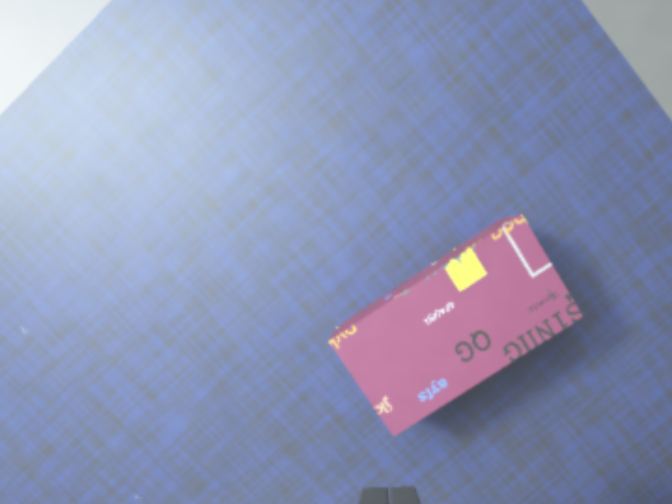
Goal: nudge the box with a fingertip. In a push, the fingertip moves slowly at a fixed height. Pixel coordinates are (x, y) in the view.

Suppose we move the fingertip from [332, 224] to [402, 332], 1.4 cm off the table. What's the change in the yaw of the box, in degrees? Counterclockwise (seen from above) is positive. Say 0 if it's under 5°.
31

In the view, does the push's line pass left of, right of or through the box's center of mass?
Left of it

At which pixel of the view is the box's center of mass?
[449, 322]

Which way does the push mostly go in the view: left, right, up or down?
down
